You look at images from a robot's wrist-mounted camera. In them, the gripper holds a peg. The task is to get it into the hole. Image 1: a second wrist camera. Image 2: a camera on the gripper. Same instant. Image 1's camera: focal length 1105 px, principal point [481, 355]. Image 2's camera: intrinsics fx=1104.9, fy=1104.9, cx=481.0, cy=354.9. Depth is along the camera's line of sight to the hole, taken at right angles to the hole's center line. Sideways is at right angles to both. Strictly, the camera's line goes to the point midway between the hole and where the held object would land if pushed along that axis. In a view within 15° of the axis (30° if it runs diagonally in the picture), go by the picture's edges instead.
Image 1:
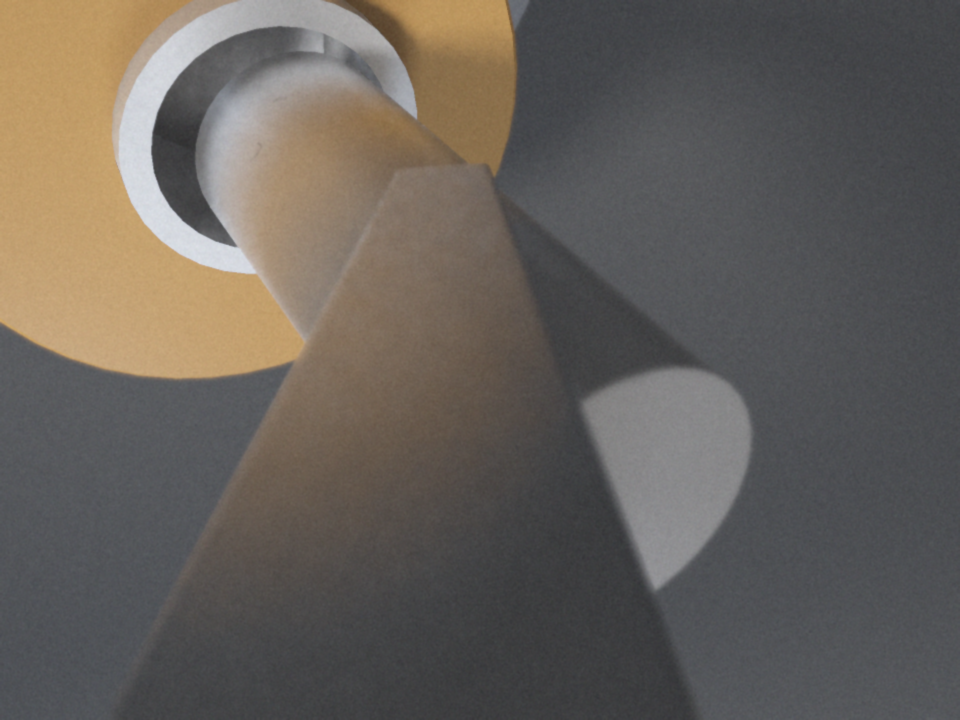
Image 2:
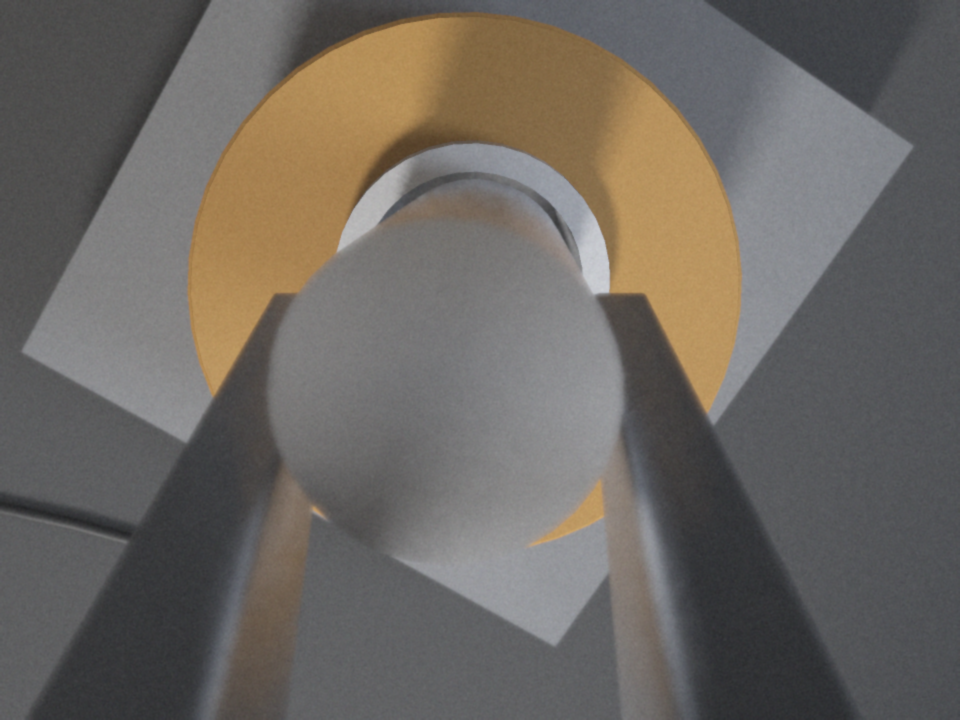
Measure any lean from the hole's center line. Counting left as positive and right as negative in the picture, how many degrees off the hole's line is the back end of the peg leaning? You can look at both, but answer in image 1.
-5°
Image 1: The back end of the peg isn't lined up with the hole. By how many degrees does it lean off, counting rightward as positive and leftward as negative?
+5°
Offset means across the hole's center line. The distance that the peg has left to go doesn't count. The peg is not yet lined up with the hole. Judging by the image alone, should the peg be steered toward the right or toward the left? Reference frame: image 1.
Toward the left
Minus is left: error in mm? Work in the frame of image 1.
1.5 mm
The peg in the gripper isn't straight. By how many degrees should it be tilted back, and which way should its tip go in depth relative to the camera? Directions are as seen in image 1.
2°, tip toward the camera
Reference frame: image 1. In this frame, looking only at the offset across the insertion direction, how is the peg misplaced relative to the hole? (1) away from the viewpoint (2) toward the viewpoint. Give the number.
1
